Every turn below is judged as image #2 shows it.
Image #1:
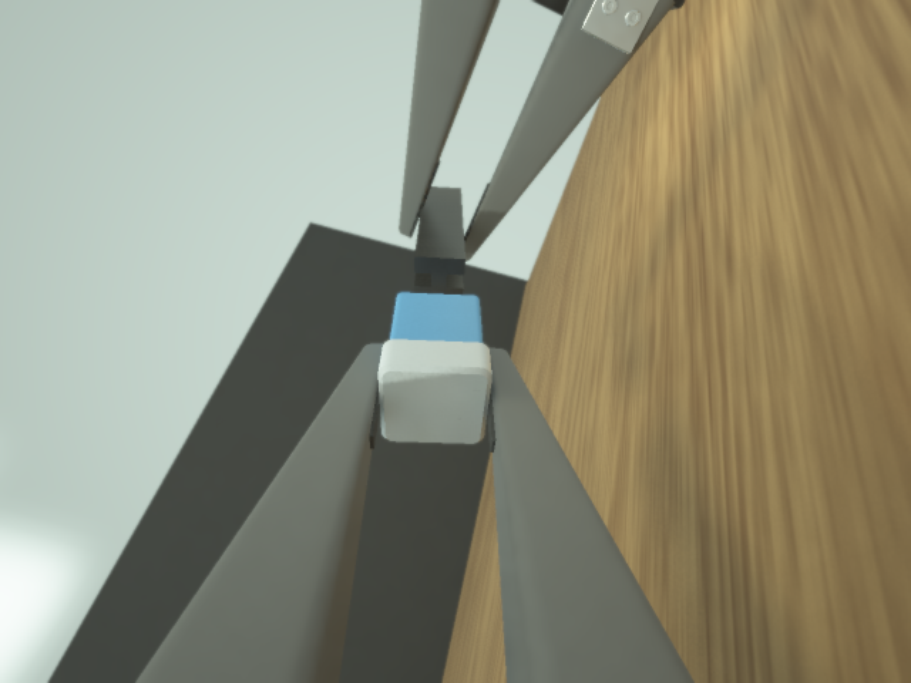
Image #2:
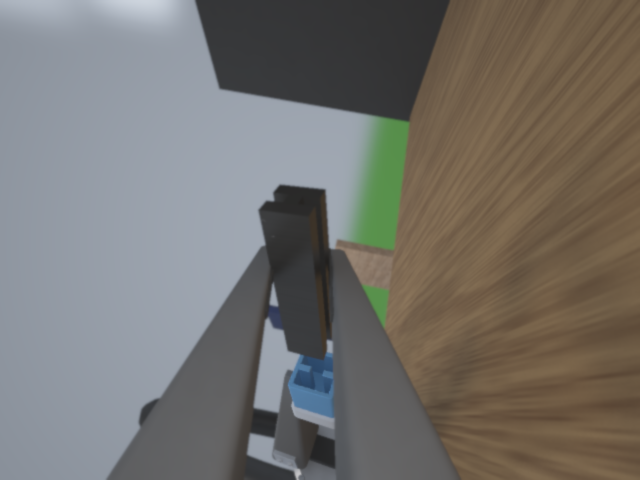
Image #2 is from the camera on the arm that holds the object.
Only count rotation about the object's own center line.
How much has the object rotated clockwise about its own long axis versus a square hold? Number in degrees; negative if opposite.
19

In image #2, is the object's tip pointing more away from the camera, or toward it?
away
